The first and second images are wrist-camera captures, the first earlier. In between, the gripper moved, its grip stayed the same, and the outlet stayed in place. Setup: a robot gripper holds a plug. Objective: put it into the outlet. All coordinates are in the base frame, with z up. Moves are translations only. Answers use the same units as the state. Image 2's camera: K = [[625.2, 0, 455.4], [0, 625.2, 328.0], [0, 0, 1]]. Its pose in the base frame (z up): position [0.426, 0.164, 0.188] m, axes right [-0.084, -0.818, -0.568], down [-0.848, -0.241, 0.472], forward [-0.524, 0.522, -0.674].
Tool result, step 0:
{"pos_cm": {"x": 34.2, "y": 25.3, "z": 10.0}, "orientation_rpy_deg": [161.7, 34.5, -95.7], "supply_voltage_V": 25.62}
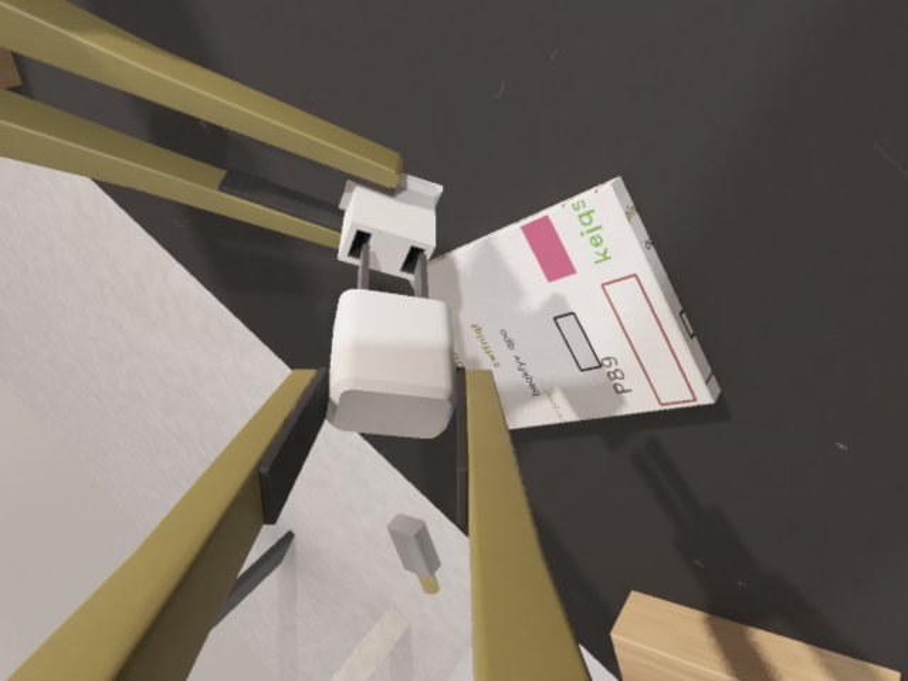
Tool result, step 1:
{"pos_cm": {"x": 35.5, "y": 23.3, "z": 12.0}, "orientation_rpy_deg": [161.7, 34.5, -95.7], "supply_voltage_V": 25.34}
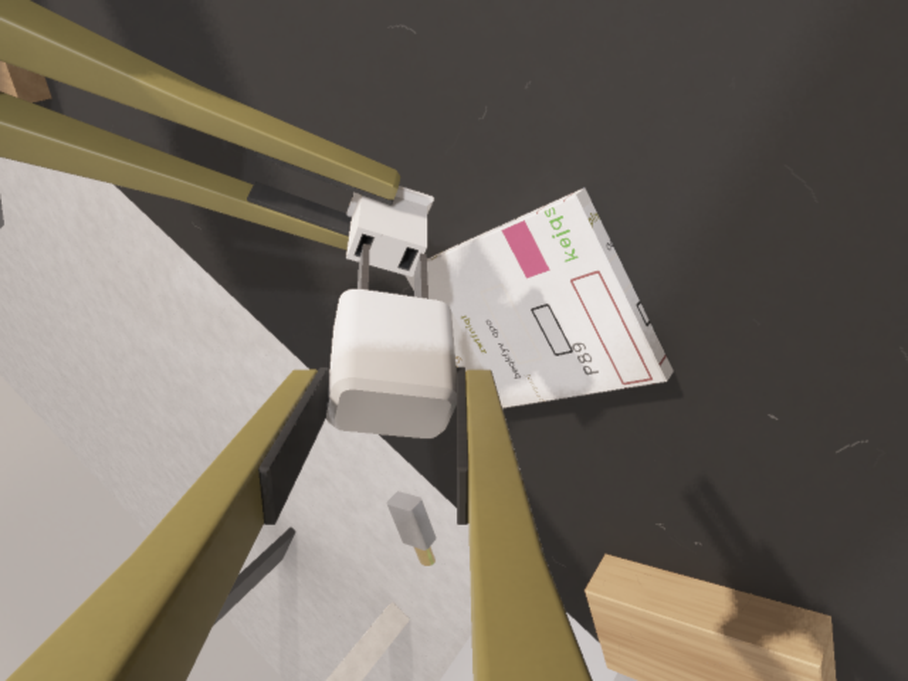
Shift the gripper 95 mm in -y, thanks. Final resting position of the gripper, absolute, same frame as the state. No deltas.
{"x": 35.5, "y": 13.8, "z": 12.0}

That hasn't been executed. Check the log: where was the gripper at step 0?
{"x": 34.2, "y": 25.3, "z": 10.0}
